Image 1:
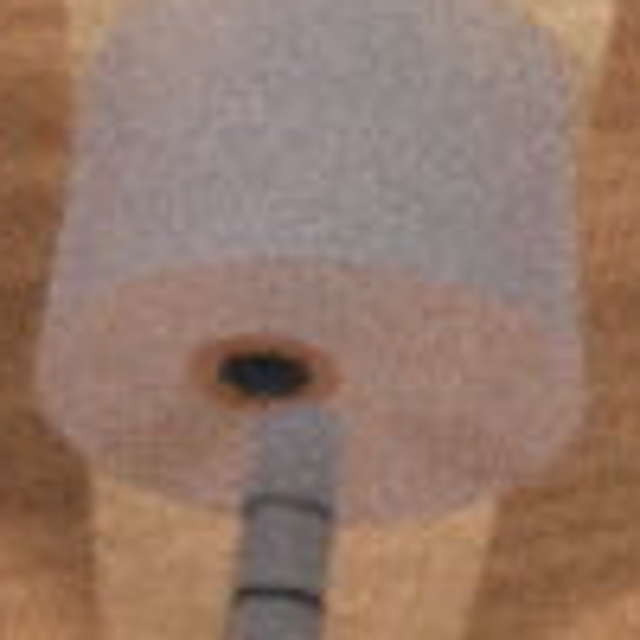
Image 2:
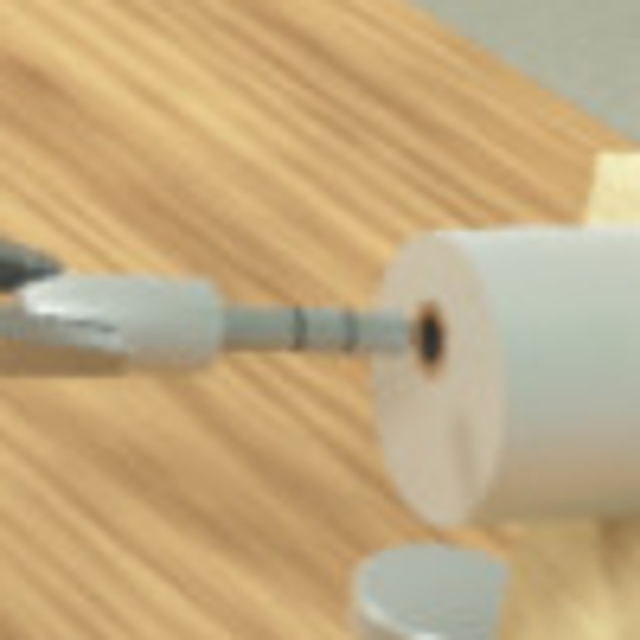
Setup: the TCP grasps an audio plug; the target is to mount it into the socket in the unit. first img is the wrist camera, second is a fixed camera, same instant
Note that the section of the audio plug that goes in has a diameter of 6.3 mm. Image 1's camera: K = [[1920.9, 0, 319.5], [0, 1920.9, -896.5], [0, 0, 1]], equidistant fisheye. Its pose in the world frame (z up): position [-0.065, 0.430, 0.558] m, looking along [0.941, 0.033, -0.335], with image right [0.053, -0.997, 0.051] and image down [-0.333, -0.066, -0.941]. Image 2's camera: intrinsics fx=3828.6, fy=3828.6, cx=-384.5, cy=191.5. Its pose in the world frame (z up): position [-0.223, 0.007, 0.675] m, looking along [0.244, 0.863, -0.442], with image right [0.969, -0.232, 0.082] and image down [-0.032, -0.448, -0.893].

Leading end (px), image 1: (300, 418)
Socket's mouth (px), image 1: (264, 375)
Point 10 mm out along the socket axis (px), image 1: (254, 485)
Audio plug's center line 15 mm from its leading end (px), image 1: (278, 589)
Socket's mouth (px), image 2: (430, 339)
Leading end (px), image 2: (406, 334)
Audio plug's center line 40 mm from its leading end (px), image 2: (134, 324)
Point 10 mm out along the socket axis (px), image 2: (364, 342)
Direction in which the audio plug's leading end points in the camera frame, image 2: [0.97, 0.04, 0.24]
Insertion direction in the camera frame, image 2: [0.97, -0.03, 0.24]
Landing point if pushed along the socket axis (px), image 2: (442, 332)
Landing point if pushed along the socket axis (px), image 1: (304, 359)
